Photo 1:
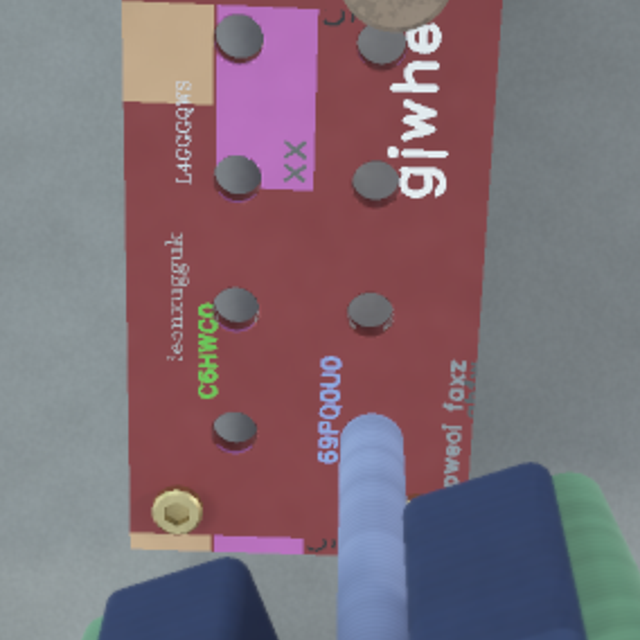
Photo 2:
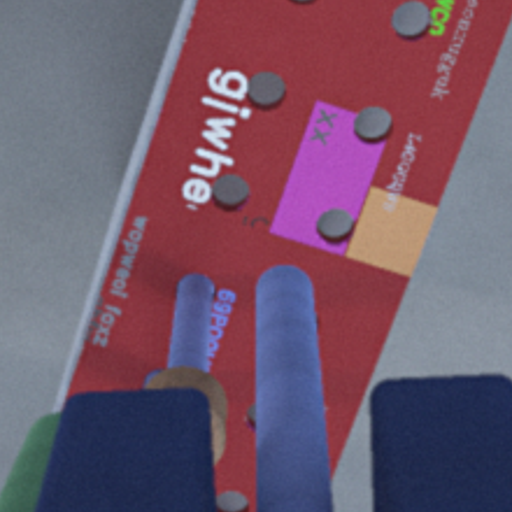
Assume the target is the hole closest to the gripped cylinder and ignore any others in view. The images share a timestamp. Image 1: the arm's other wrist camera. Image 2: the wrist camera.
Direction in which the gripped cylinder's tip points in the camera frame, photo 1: [-0.02, -0.44, 0.90]
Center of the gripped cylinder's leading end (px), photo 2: (284,289)
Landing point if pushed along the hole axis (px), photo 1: (366,191)
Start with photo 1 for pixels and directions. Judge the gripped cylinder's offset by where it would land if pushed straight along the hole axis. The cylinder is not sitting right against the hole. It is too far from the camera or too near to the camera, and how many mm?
Too far from the camera, by 1 mm.
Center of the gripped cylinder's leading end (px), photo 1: (371,440)
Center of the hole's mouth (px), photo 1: (376,185)
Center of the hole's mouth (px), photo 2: (265,91)
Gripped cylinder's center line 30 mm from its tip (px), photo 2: (293,479)
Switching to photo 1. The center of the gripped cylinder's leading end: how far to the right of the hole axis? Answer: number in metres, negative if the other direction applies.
-0.001
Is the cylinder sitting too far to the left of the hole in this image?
Yes
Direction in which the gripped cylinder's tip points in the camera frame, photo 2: [0.00, -0.25, 0.97]
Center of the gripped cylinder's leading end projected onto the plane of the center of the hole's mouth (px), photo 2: (274,88)
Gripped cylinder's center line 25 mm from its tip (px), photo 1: (374,601)
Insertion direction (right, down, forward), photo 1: [-0.02, -0.44, 0.90]
